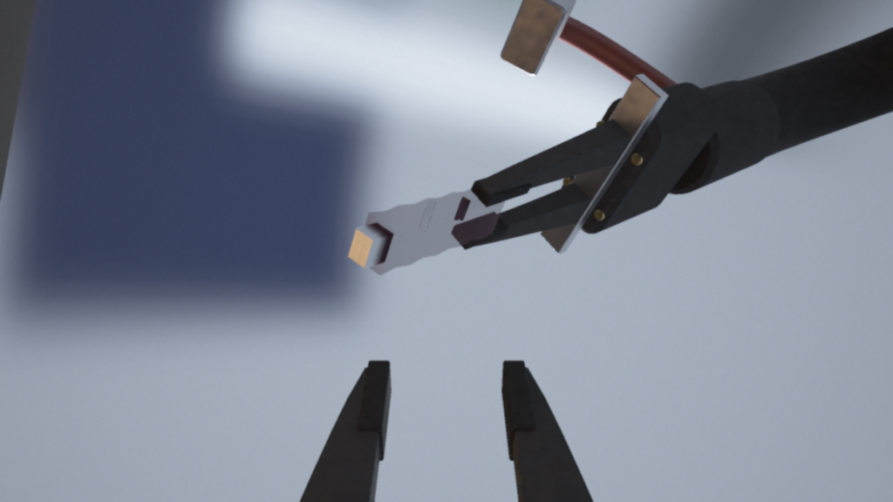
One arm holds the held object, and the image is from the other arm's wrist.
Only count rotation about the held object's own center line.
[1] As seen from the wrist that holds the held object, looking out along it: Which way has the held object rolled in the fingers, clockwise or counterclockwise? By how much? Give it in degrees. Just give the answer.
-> Clockwise, 12°

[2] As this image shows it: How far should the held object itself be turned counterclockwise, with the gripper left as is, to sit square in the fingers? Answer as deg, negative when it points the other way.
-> -12
